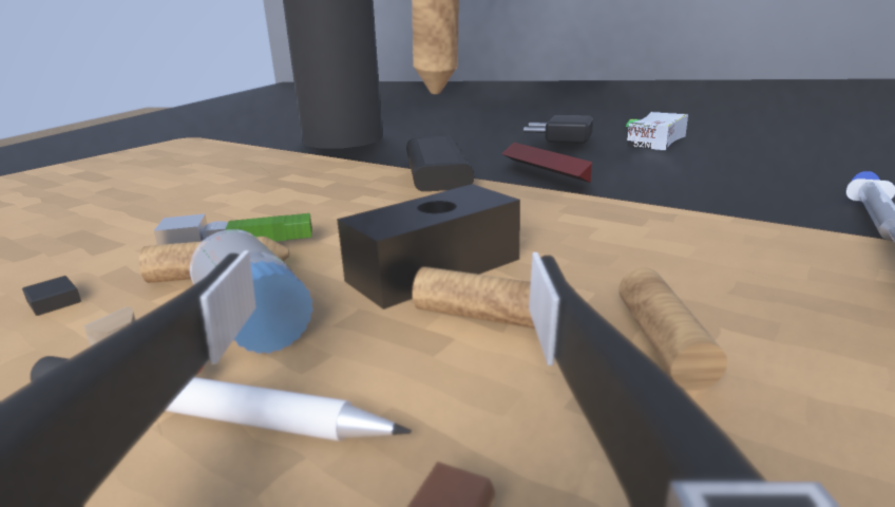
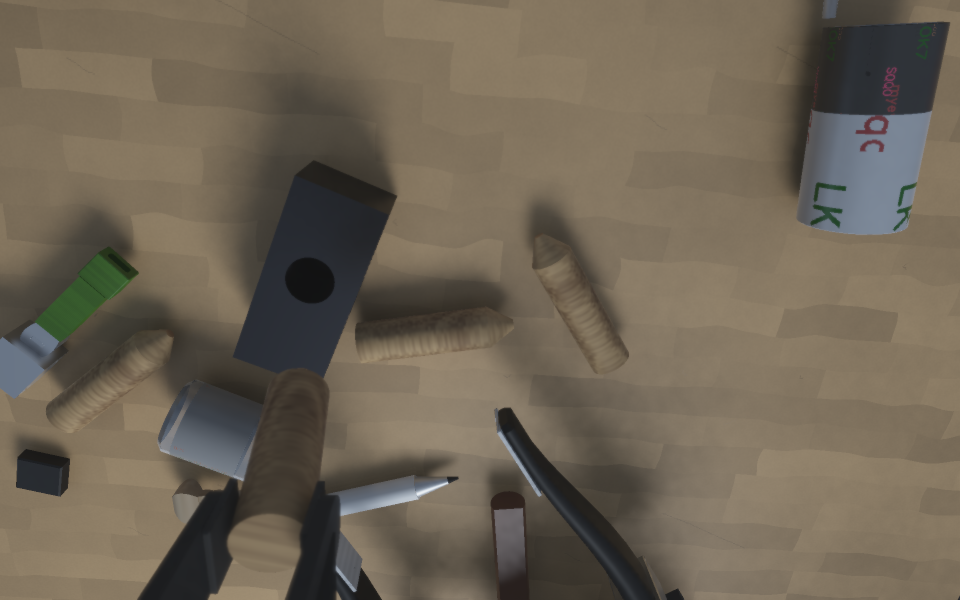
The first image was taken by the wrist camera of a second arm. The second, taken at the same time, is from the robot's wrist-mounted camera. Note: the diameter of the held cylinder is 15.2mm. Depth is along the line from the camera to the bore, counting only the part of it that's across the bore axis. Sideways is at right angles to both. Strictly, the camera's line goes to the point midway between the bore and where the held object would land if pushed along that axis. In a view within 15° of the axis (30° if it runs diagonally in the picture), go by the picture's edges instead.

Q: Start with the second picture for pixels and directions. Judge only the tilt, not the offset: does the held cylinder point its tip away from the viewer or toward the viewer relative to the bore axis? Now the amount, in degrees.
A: Toward, 2°

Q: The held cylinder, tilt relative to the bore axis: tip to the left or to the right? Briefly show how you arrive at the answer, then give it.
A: Tip at [302, 373]
50 mm back along its center line: [275, 515]
If it were straight, that would be at [242, 497]
The difference has a component of 38.3 px to the right
At about 5.2 px/mm, that's 38.3 / 5.2 = 7.4 mm
Its tail end leans asin(7.4 / 50) = 9° that way, so its tip points to the left
Final answer: Left

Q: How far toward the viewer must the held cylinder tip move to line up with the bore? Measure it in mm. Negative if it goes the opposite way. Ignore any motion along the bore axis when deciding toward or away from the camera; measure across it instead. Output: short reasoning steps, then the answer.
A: The second picture: tip at [302, 373], bore at [309, 280]
The first picture: tip at [435, 92], bore at [436, 207]
Let g be the gap along the axis, d the offset away from the second picture's camera, and s the offset to the right in the second picture
s ≈ 11.0 mm
In the second picture it looks 21.8 mm out along the axis: 0.41 g + 0.91 d - 0.06 s = 21.8
In the first picture it looks 39.7 mm out along the axis: 0.95 g - 0.15 d - 0.28 s = 39.7
Solving: g = 45.7 mm, d = 4.1 mm
Final answer: 4.1
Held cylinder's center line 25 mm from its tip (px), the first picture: [435, 15]
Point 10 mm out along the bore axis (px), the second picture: [302, 292]
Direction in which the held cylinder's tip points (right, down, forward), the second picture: [-0.13, -0.46, 0.88]
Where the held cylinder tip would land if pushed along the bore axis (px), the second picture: [334, 307]
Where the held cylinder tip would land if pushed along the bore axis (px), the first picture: [441, 216]
